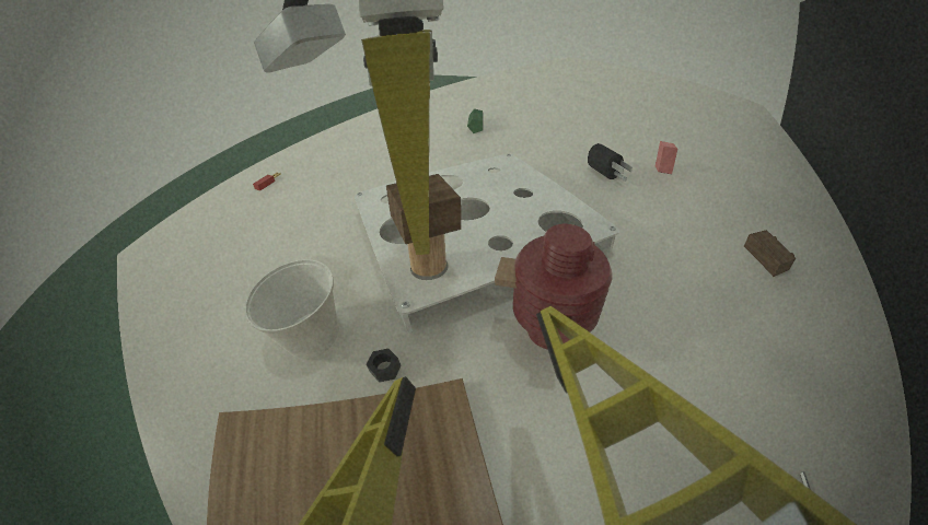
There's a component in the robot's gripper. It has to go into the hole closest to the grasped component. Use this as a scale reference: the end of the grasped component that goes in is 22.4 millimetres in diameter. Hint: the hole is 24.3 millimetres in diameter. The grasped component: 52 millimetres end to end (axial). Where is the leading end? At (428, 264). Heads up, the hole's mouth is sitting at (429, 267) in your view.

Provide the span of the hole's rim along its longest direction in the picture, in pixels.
38
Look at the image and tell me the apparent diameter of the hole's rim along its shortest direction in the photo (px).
25
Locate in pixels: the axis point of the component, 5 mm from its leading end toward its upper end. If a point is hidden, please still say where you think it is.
(427, 258)
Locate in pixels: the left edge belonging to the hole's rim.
(410, 270)
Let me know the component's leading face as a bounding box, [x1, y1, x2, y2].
[410, 253, 446, 276]
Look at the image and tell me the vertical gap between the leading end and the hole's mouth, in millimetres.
2.6
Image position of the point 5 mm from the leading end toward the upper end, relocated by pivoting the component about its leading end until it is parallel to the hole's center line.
(427, 258)
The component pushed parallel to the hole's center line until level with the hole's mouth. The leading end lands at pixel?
(429, 267)
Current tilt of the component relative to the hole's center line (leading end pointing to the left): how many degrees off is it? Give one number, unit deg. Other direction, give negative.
3
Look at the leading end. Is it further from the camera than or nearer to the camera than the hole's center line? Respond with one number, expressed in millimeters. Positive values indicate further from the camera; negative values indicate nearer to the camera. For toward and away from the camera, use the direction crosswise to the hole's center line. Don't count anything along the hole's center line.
-0.4
